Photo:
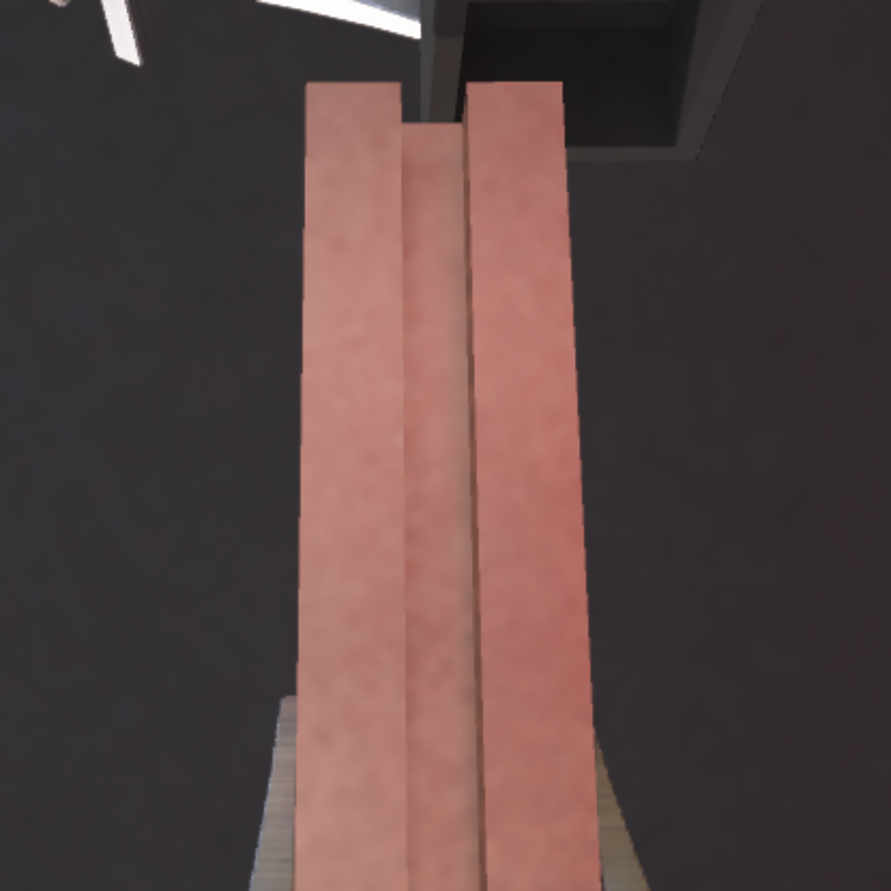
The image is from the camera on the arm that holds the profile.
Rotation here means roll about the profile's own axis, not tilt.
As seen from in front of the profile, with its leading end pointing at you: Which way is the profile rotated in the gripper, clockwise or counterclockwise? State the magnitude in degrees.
1° clockwise
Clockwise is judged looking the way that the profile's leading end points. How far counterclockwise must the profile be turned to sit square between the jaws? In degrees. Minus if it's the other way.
-1
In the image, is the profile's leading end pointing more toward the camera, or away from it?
Away
